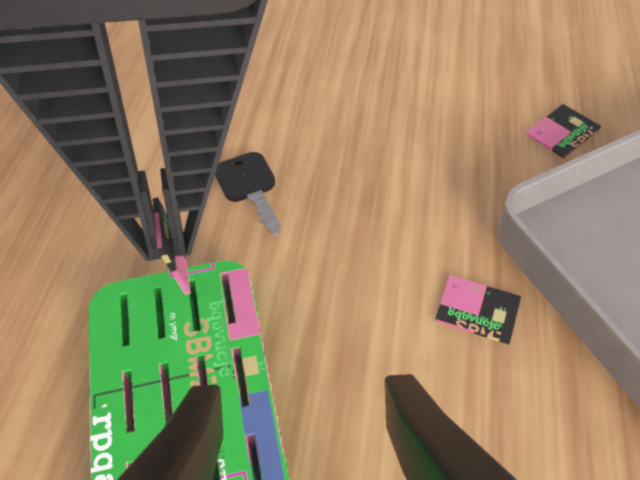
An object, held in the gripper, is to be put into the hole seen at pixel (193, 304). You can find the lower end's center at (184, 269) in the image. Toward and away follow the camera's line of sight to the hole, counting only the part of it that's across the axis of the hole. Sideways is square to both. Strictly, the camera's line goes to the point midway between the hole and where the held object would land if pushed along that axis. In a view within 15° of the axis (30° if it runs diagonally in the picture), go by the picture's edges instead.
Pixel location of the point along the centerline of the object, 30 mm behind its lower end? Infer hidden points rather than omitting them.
(159, 225)
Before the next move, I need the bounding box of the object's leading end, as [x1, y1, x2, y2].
[179, 244, 190, 294]
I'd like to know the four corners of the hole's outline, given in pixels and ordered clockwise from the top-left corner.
(187, 281), (194, 279), (200, 329), (193, 331)
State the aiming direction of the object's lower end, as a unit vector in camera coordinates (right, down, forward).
[0.14, 0.57, 0.81]
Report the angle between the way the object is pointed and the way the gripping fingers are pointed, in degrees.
12°
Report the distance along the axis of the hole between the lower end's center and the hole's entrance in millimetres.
17.2 mm
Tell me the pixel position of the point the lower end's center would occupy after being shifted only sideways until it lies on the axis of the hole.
(185, 282)
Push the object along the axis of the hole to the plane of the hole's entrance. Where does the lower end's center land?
(193, 291)
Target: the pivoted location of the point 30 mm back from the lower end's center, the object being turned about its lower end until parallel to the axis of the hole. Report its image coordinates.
(168, 222)
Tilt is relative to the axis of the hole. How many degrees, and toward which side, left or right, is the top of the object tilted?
7 degrees, left
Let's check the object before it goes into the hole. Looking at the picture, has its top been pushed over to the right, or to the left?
Left
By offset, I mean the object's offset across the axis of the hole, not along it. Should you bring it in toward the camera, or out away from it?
In toward the camera
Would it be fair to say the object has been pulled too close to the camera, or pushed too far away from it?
pushed
